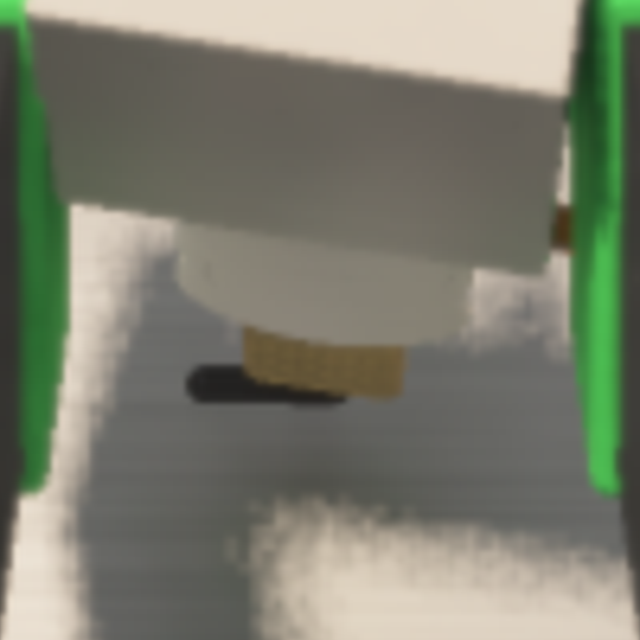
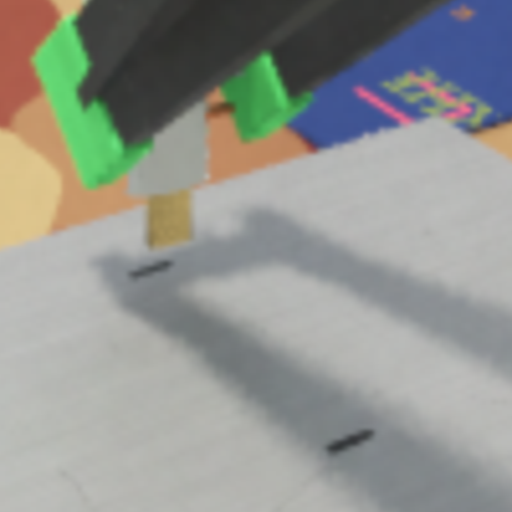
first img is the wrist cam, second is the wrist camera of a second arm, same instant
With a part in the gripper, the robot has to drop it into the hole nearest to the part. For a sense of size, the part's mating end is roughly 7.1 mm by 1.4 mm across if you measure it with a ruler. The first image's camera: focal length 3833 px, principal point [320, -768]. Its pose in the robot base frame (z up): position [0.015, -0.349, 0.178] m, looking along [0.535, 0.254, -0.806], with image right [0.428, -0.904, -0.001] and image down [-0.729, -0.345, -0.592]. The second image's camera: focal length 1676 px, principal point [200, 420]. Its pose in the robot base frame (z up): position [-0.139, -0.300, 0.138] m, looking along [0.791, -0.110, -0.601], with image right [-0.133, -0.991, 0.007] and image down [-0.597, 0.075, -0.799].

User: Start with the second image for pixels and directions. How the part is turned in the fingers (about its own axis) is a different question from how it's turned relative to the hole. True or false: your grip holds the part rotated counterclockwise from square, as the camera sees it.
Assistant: False
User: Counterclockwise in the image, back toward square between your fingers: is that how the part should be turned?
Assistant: Yes
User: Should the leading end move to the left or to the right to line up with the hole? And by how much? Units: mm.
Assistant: left, 2.7 mm
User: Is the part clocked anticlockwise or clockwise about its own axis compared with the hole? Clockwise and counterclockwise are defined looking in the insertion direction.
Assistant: clockwise
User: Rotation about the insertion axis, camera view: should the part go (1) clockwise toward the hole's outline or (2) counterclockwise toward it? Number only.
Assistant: 2
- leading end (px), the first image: [324, 376]
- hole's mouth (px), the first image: [269, 384]
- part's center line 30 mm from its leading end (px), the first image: [319, 71]
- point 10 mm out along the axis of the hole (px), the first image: [266, 302]
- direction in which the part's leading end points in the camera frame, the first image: [0.01, 0.61, 0.79]
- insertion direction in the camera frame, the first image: [0.00, 0.59, 0.81]
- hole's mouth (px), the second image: [151, 269]
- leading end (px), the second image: [169, 243]
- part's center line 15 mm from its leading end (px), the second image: [167, 149]
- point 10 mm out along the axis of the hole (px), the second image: [150, 209]
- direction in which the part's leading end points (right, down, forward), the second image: [0.01, 0.81, 0.58]
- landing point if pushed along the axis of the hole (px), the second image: [169, 268]
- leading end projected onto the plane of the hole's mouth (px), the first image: [323, 409]
